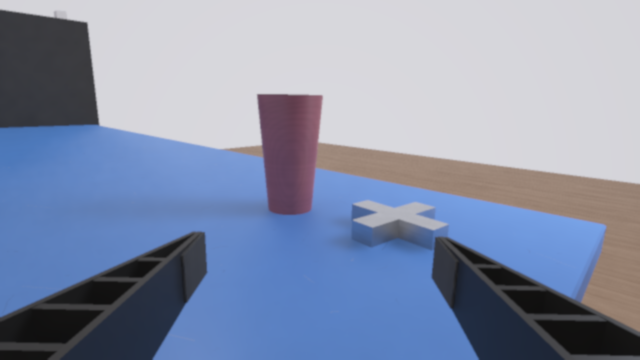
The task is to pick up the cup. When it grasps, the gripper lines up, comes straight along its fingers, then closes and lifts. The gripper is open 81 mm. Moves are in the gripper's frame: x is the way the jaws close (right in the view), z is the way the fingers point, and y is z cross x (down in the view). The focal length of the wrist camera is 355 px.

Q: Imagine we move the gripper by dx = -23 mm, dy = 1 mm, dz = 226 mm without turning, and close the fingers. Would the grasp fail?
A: No.

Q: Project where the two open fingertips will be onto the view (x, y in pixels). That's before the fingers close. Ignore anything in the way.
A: (256, 155) and (339, 157)
